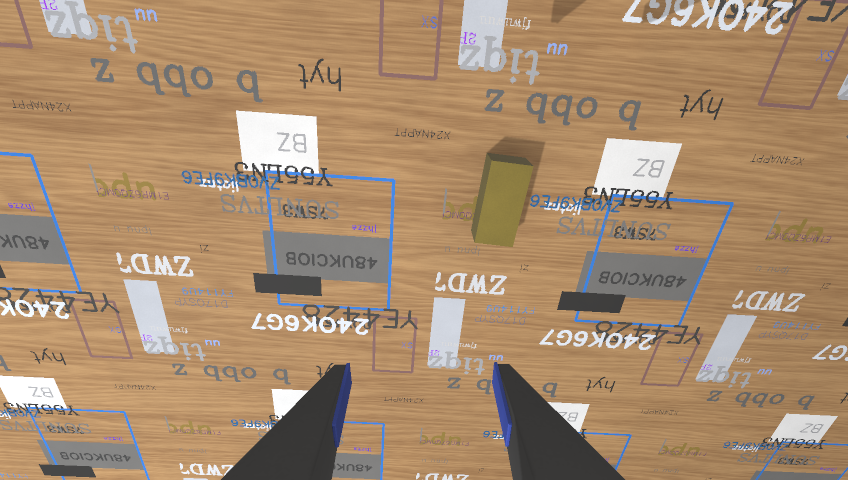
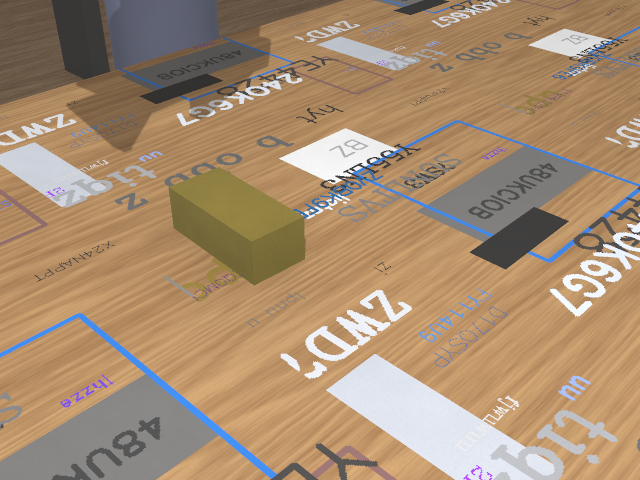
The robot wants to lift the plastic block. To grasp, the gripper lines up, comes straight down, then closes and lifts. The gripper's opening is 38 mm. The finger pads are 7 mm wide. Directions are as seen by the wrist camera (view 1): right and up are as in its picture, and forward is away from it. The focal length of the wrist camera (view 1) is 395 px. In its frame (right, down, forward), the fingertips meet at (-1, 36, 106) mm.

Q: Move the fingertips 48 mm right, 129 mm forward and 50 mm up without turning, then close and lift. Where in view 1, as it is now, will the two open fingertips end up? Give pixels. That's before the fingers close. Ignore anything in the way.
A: (471, 215) and (535, 215)

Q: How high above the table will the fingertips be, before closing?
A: 26 mm

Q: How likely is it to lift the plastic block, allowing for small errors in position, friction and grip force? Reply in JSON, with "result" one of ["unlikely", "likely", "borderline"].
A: {"result": "unlikely"}

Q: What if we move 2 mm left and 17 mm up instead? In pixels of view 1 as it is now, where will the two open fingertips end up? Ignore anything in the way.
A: (343, 308) and (485, 307)

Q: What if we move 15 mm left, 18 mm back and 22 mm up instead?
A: (270, 302) and (441, 301)
